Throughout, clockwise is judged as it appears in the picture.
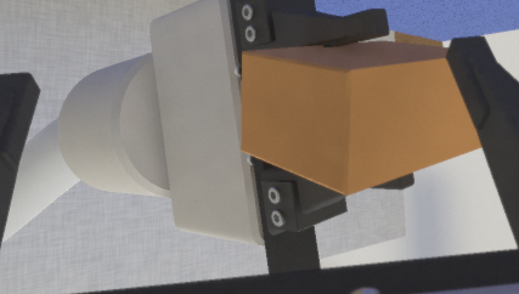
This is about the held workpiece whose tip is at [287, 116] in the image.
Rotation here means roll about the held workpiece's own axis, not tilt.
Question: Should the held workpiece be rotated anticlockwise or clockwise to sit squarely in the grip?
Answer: anticlockwise
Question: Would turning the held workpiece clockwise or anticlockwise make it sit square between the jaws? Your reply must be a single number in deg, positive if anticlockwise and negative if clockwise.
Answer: 15
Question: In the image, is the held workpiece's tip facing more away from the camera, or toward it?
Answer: toward
